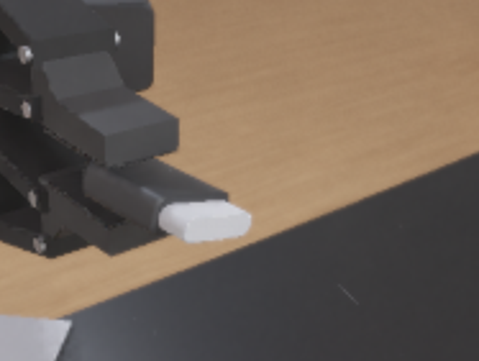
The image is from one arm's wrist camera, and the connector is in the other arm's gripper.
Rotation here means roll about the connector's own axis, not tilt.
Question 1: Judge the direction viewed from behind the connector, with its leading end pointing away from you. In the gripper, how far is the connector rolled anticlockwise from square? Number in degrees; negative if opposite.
15
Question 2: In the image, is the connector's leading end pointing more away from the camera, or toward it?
toward
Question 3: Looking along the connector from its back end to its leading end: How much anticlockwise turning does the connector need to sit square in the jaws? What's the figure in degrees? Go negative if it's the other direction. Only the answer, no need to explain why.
-15
